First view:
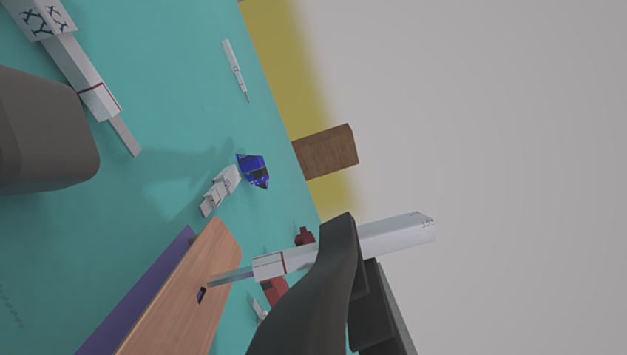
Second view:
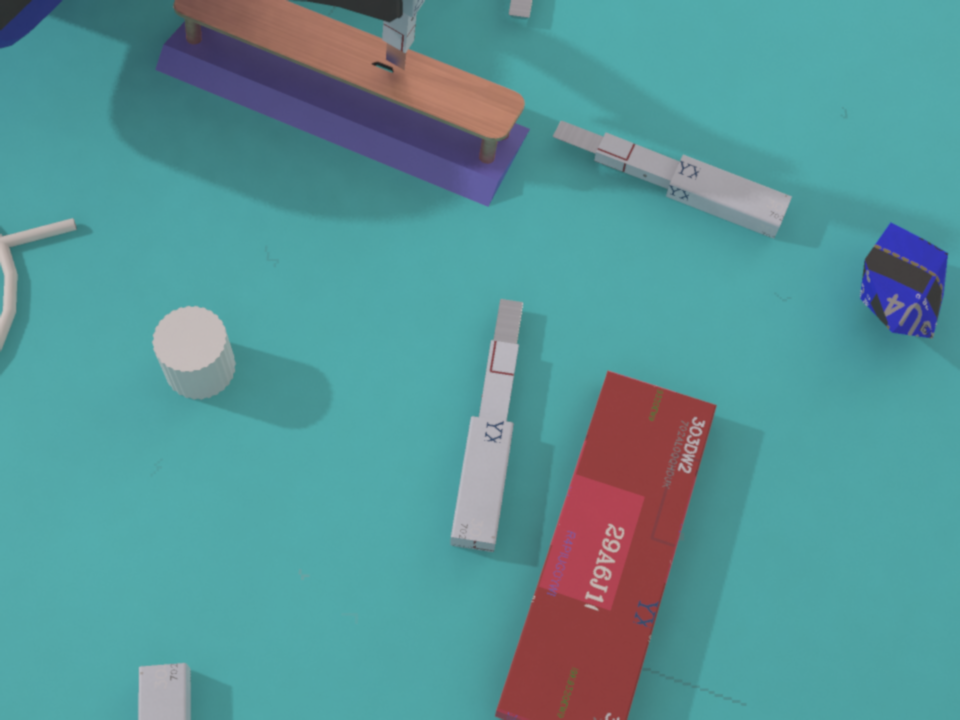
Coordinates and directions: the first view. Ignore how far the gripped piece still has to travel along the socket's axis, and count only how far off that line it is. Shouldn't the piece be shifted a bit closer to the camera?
Yes
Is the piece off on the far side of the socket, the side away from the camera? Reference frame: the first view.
Yes
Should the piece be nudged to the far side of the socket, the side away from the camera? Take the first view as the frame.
No
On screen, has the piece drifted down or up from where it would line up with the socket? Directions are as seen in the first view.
Up
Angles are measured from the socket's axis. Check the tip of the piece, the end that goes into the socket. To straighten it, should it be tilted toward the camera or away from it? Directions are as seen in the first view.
Away from it
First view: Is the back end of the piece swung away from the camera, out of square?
Yes
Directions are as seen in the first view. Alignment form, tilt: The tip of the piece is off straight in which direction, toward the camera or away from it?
The tip is off straight by 14° toward the camera.
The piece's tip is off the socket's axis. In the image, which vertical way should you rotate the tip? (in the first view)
Down
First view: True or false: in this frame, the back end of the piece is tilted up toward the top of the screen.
False
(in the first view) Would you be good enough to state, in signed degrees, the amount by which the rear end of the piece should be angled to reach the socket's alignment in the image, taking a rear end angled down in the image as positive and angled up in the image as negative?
-14°
